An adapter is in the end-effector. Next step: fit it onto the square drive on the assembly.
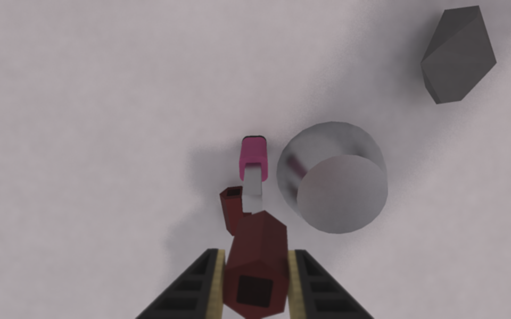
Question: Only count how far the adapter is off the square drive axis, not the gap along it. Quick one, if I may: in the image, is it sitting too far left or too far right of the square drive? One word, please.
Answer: right
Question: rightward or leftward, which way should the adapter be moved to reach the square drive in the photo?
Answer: leftward
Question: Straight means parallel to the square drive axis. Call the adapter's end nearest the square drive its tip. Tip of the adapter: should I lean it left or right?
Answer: Left.
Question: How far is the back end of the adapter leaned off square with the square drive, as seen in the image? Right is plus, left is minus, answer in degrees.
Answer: -4°
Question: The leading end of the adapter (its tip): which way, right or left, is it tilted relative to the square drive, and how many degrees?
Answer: Right, 4°
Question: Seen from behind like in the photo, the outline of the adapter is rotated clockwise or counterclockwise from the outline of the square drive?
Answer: clockwise
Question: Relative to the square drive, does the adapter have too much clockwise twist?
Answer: Yes.
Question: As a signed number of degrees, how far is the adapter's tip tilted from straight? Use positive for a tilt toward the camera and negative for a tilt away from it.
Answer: -7°
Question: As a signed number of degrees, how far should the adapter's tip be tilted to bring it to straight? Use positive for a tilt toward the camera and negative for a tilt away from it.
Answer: +7°
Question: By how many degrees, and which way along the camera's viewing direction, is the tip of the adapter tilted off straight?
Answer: 7° away from the camera
